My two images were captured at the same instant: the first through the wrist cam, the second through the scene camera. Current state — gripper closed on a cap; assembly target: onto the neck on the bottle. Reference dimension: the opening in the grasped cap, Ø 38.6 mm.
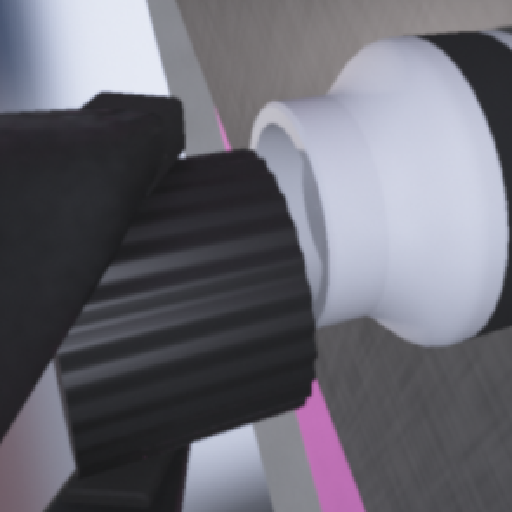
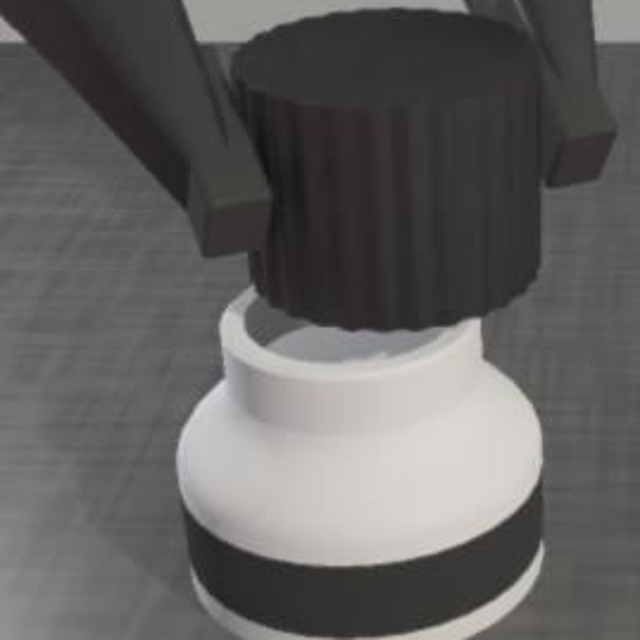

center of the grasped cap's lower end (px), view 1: [267, 277]
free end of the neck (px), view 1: [285, 217]
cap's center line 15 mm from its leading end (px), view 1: [170, 300]
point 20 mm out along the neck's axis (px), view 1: [156, 241]
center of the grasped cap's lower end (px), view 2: [395, 264]
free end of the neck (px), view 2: [350, 312]
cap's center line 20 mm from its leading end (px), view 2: [389, 134]
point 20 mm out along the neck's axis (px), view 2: [340, 182]
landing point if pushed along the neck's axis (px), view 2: [397, 291]
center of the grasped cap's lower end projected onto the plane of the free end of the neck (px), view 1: [293, 272]
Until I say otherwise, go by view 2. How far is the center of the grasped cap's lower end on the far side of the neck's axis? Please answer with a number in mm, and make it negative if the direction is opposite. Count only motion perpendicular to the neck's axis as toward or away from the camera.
5.9
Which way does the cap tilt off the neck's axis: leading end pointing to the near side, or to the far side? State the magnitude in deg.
0 deg
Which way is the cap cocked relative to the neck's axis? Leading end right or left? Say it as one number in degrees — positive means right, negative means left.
-1
